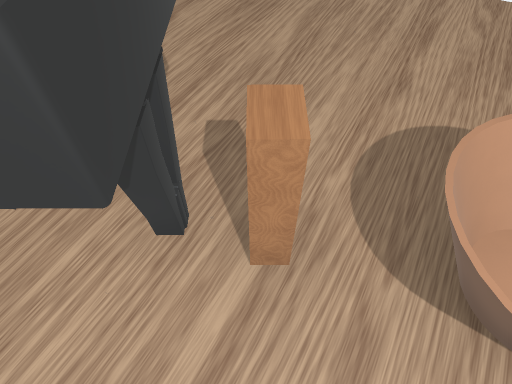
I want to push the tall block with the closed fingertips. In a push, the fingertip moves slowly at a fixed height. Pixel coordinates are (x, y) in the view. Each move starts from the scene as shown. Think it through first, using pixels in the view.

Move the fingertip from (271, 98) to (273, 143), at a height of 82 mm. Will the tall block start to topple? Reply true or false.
Center of mass: (271, 190)
The push is 82 mm up, and the edge of the base is 17 mm past the center of mass.
Tipping takes table friction over about 0.2, and most tables have more.
Answer: true

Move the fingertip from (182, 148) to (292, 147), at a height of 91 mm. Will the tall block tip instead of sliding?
Center of mass: (271, 190)
The push is 91 mm up, and the edge of the base is 13 mm past the center of mass.
Tipping takes table friction over about 0.1, and most tables have more.
Answer: Yes
